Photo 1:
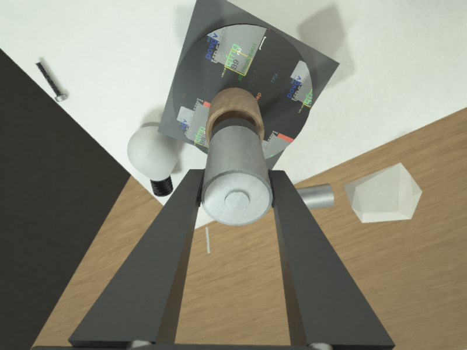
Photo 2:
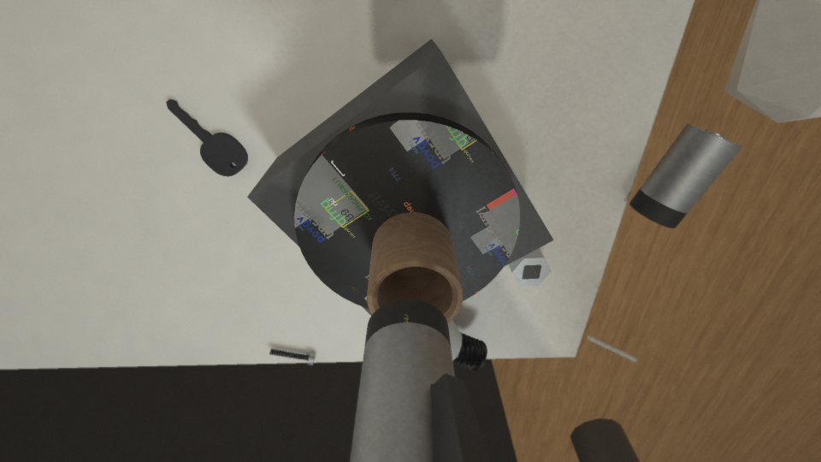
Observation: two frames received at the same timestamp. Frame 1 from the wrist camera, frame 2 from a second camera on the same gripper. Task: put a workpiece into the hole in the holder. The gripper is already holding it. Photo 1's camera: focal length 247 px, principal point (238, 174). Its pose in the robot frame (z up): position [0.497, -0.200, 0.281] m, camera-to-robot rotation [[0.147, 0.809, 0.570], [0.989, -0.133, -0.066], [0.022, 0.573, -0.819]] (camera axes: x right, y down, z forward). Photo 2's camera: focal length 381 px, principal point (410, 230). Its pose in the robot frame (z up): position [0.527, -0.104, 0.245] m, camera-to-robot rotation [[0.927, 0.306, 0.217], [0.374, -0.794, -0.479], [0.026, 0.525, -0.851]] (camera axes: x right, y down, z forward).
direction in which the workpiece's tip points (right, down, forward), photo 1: [-0.03, -0.55, 0.83]
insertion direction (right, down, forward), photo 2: [-0.03, -0.52, 0.85]
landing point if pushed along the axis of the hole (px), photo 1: (234, 128)
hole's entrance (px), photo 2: (415, 300)
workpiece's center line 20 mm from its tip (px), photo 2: (407, 370)
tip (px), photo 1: (235, 141)
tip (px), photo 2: (407, 329)
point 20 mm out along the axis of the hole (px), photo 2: (416, 333)
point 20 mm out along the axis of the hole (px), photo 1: (235, 147)
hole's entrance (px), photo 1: (234, 134)
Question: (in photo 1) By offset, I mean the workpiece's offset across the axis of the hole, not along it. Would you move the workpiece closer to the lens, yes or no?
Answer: No
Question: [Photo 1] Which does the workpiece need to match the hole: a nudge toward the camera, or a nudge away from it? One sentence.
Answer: It needs a nudge away from the camera.
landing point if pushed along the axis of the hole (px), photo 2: (406, 296)
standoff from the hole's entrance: 20 mm
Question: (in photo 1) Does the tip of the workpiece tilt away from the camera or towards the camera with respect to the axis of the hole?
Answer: away
